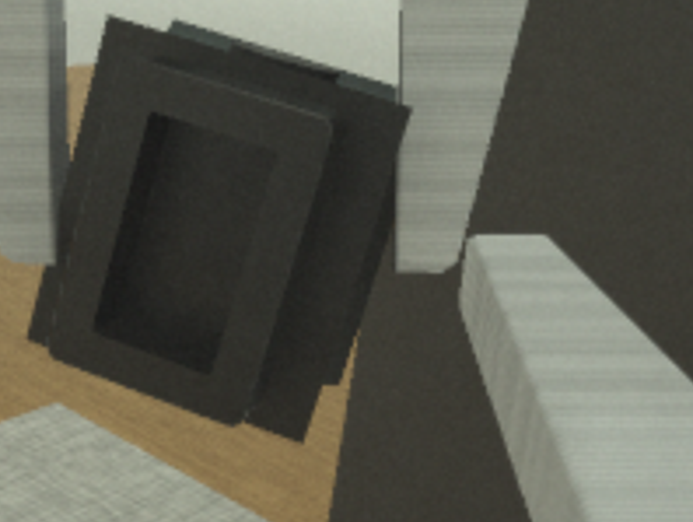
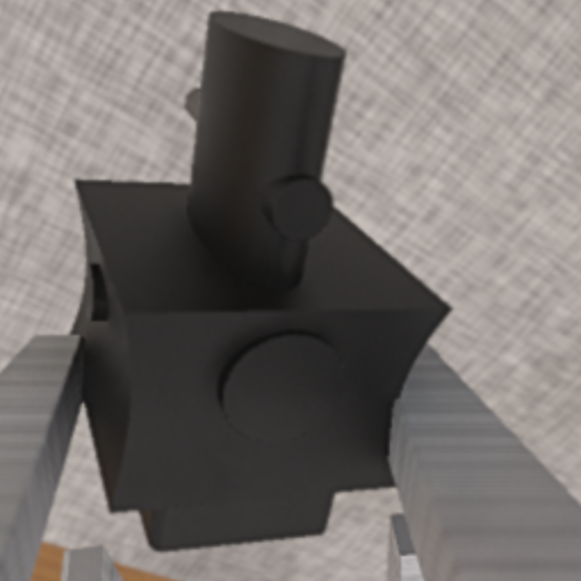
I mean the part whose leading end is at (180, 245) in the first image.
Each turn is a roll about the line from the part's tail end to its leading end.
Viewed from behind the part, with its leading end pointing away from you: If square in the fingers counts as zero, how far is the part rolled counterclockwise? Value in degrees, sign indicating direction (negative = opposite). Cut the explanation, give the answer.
17
